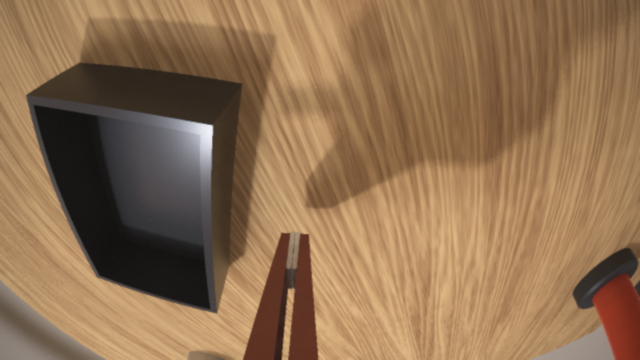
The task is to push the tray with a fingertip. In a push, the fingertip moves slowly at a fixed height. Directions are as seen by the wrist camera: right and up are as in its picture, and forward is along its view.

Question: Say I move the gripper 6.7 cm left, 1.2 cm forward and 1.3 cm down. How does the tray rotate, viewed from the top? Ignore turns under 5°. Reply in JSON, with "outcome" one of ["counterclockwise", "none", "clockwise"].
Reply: {"outcome": "clockwise"}
